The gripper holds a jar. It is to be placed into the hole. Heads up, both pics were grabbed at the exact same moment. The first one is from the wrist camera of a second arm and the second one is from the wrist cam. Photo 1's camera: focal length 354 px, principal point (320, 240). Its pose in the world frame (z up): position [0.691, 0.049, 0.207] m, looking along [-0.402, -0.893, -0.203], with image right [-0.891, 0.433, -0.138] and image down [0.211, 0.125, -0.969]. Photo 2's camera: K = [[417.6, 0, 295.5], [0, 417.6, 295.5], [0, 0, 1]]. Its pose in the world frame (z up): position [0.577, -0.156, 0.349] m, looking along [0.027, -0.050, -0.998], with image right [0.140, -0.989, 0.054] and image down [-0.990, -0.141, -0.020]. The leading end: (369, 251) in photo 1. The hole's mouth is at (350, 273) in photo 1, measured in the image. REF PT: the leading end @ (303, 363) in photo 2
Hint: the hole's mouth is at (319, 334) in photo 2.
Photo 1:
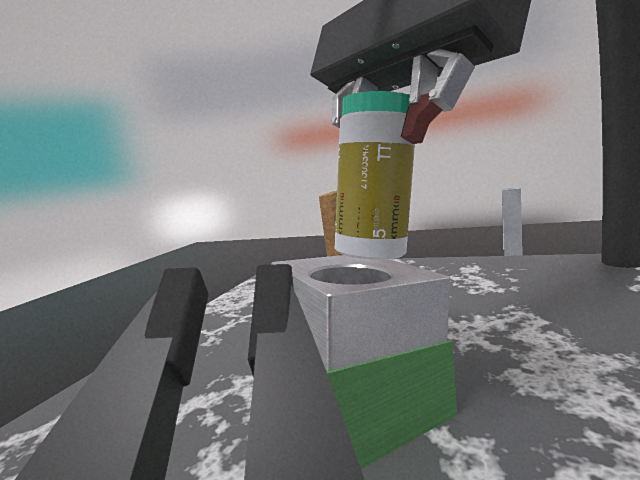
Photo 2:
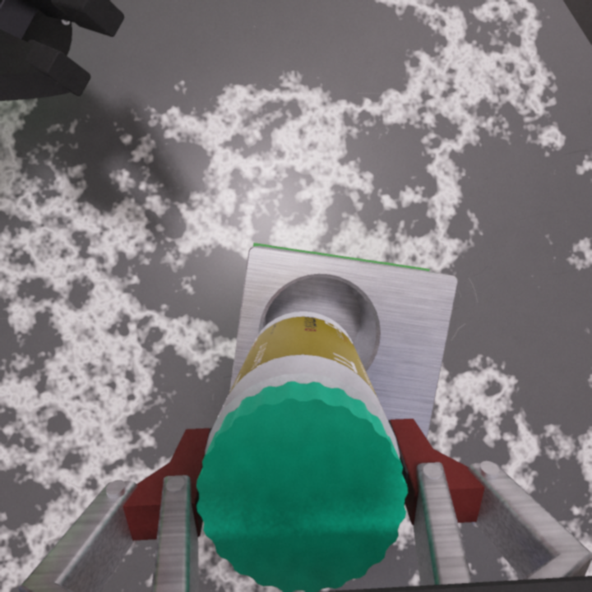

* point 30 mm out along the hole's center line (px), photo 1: (350, 234)
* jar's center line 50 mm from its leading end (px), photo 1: (373, 185)
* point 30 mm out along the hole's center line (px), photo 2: (325, 348)
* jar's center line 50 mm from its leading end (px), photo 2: (302, 402)
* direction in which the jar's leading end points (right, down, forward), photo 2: [0.02, -0.14, 0.99]
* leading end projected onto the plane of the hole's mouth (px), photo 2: (301, 354)
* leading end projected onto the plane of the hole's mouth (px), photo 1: (369, 273)
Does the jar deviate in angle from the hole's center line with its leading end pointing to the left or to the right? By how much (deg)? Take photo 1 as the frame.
left, 2.5°
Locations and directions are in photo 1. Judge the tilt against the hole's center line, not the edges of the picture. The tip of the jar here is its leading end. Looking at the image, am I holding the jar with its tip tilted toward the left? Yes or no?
Yes
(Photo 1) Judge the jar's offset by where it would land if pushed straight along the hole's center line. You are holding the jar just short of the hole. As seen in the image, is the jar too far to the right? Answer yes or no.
Yes
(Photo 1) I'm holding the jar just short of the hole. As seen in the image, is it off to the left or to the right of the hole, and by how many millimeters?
To the right, 15 mm
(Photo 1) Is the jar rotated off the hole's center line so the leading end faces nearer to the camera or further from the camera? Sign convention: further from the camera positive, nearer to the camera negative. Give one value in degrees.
+1.8
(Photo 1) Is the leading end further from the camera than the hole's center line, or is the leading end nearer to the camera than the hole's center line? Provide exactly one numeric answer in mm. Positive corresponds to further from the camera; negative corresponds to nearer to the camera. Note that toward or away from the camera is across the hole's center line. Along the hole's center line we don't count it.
0
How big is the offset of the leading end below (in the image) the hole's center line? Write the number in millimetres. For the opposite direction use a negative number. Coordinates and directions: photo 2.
+11
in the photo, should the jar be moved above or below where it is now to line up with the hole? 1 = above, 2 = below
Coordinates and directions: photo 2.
1
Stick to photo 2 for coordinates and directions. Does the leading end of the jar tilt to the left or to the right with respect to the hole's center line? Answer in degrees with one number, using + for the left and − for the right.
-3.0
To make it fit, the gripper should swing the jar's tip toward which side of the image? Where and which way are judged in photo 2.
Left
